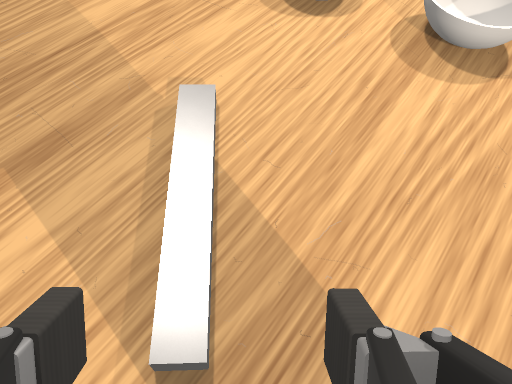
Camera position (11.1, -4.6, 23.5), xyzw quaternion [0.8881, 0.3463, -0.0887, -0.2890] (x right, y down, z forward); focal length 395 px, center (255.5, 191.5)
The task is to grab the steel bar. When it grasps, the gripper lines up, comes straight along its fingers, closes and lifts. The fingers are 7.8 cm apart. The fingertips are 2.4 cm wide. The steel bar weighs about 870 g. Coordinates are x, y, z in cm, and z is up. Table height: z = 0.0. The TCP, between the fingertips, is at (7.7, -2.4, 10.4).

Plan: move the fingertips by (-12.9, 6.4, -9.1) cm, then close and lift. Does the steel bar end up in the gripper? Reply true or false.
false

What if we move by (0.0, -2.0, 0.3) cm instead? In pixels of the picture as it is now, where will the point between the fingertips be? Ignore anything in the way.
(158, 372)

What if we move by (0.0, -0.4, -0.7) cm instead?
(200, 339)

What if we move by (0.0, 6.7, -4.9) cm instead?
(308, 256)

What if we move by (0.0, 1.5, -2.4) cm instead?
(238, 315)

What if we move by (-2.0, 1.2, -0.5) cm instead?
(194, 267)

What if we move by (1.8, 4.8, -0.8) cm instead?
(332, 271)

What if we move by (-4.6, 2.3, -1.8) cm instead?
(172, 225)

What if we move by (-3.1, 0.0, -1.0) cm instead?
(150, 277)
